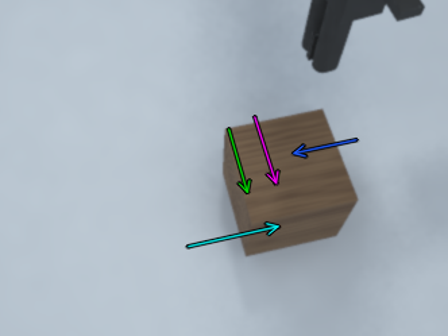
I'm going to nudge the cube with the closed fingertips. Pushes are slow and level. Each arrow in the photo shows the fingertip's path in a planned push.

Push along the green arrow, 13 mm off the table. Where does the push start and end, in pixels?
From [228, 128] to [247, 192]

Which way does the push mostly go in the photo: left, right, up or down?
down

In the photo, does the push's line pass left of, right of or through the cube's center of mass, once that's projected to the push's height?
Left of it

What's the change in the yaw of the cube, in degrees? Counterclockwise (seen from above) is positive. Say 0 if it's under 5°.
34
